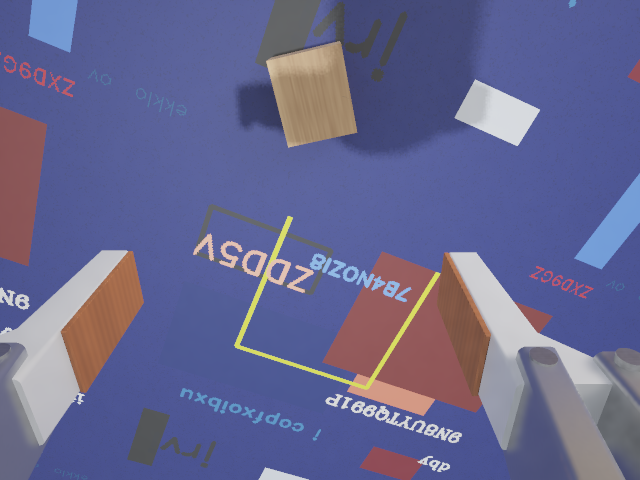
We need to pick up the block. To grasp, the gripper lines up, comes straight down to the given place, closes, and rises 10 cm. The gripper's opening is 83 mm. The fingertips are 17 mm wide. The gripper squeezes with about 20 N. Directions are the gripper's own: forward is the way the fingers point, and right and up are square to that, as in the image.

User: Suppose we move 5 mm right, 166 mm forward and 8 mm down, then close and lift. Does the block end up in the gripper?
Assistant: No

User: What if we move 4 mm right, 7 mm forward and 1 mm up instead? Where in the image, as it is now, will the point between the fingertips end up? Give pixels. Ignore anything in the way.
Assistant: (305, 262)

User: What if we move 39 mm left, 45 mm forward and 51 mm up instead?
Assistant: (170, 65)
